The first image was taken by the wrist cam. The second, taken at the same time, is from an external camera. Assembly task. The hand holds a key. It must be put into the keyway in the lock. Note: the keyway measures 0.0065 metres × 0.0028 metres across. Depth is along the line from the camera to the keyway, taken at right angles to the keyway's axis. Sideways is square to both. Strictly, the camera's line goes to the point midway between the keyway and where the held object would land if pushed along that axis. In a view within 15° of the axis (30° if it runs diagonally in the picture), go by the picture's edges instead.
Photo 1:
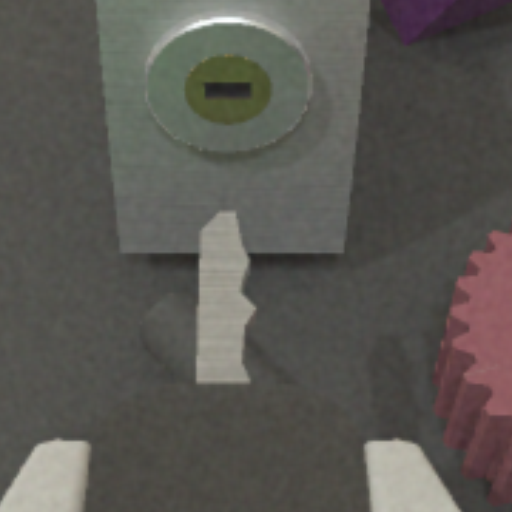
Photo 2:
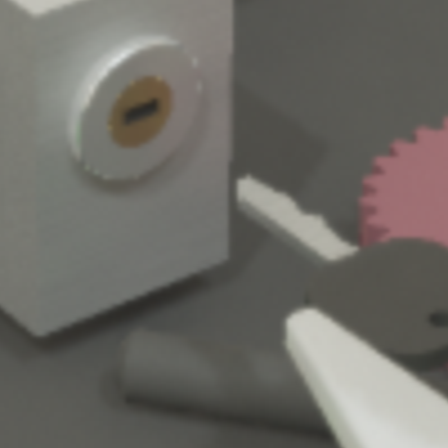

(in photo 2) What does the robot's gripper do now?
It's lined up and straight, so push it straight in.
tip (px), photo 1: (227, 219)
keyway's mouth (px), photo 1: (228, 90)
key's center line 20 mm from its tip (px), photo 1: (227, 356)
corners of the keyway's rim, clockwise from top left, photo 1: (204, 82), (252, 82), (251, 98), (204, 98)
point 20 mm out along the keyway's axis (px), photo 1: (228, 190)
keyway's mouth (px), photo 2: (140, 112)
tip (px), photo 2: (243, 185)
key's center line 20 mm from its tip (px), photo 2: (329, 248)
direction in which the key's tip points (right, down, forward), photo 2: [-0.56, -0.41, 0.72]
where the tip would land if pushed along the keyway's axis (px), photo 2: (140, 111)
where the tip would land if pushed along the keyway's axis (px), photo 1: (227, 89)
